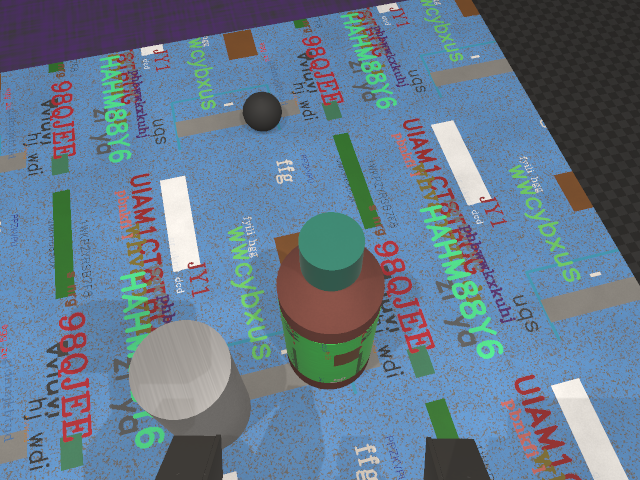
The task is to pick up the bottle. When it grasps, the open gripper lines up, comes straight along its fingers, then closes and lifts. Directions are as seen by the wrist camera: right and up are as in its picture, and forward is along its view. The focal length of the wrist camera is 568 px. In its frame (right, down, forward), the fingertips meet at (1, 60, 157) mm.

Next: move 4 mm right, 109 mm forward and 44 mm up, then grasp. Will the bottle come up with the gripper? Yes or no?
Yes

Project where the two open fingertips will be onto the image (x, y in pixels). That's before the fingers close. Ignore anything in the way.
(271, 274) and (391, 275)

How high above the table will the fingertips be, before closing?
105 mm
